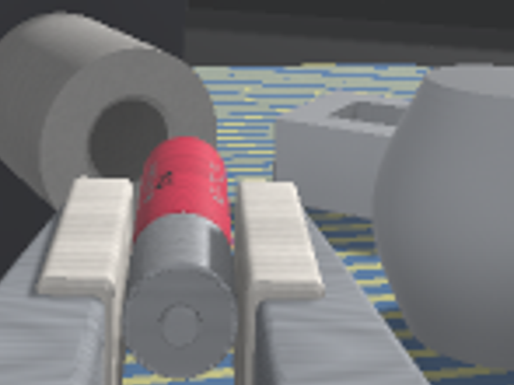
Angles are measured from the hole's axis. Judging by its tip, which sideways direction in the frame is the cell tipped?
Right

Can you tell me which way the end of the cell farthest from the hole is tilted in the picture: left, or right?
Left

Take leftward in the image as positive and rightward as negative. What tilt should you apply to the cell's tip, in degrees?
25°
